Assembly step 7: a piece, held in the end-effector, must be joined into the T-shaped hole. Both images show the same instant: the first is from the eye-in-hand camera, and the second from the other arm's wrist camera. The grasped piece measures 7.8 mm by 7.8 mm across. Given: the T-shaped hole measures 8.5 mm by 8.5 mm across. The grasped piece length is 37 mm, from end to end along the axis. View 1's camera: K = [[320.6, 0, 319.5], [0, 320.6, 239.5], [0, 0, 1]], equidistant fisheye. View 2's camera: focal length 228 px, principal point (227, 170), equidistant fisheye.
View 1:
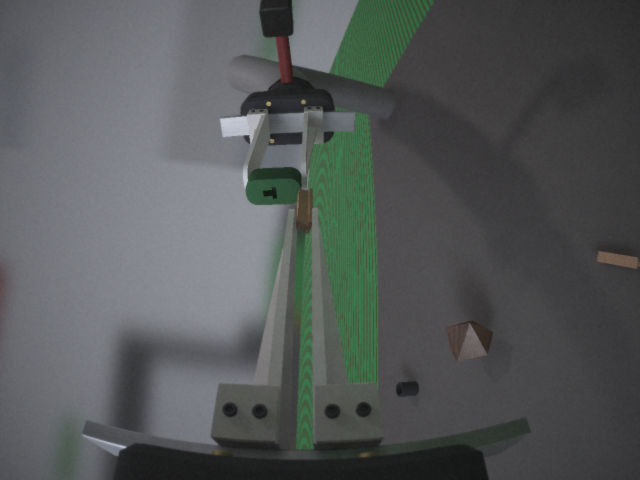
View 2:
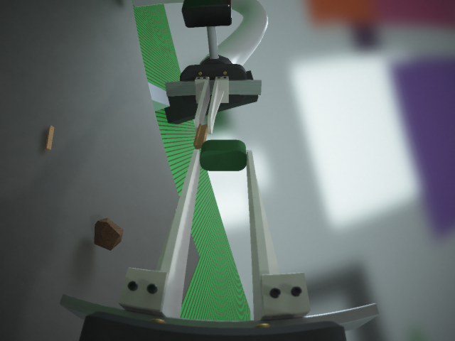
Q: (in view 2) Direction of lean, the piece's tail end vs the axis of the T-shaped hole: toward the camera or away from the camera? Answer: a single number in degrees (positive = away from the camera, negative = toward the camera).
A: -1

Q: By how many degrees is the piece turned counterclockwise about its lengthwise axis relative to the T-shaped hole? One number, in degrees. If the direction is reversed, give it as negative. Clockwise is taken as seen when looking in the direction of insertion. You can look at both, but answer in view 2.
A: -18
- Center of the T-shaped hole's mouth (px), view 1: (269, 193)
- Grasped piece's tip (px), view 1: (304, 192)
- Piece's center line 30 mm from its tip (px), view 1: (303, 219)
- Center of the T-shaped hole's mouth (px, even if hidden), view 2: (226, 150)
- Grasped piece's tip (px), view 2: (199, 147)
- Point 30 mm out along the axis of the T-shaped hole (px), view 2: (227, 132)
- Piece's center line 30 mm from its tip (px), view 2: (203, 129)
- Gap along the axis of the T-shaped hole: 2.5 mm
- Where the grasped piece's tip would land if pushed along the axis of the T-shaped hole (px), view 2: (199, 148)
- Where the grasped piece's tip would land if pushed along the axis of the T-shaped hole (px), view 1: (304, 190)
